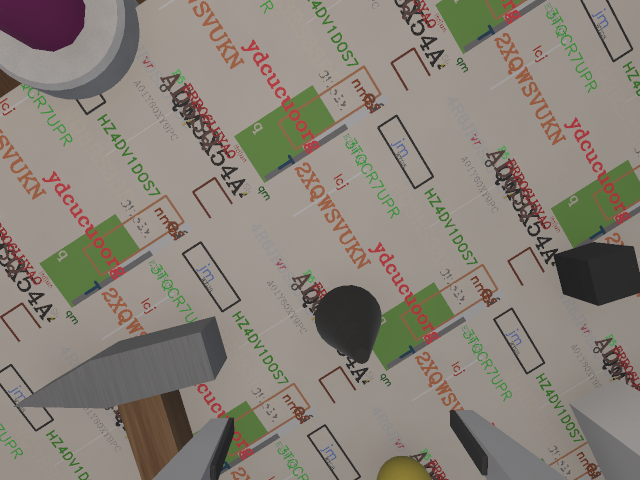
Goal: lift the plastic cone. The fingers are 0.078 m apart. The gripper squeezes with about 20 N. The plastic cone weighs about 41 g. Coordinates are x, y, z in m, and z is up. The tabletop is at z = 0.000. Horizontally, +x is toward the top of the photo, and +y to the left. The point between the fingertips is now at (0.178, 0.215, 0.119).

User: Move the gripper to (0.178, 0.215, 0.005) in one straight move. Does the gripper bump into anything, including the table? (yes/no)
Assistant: yes
